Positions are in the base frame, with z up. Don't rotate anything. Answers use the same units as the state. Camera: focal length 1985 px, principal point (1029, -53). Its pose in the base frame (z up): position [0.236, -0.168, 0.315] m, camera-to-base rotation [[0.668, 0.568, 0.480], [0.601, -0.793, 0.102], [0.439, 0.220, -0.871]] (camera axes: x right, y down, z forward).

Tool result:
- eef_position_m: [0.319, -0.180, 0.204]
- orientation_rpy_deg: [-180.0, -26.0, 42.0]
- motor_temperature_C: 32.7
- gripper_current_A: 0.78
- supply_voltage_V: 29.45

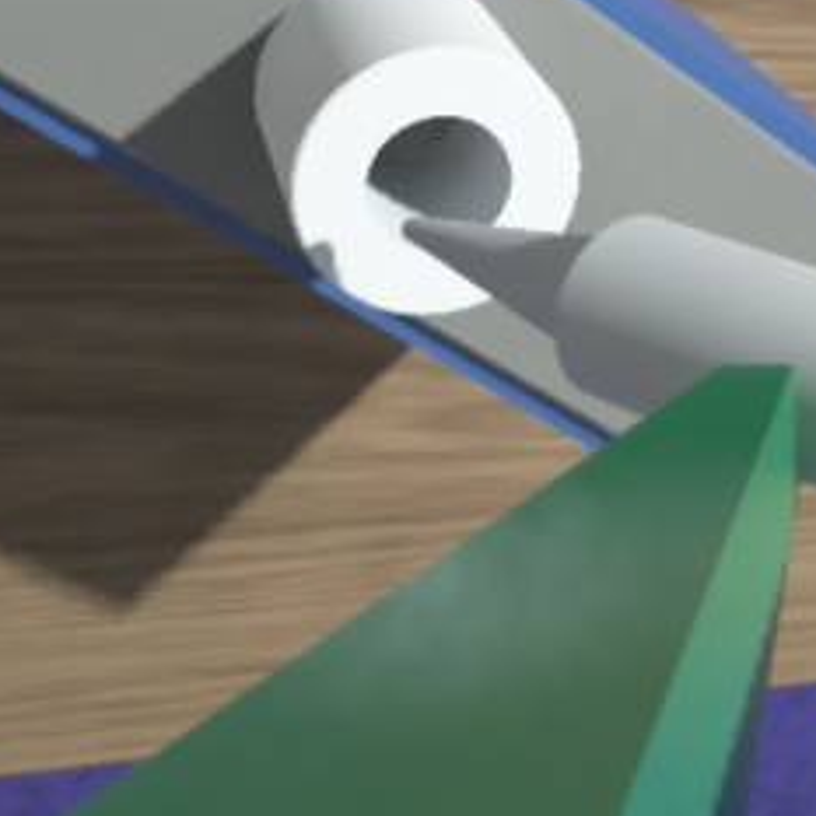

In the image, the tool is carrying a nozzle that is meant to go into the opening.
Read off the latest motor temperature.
32.7 C
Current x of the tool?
0.319
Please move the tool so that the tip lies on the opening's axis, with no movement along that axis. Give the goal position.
[0.322, -0.177, 0.204]
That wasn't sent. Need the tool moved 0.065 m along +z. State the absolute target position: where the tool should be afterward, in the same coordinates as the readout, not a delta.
[0.319, -0.180, 0.269]
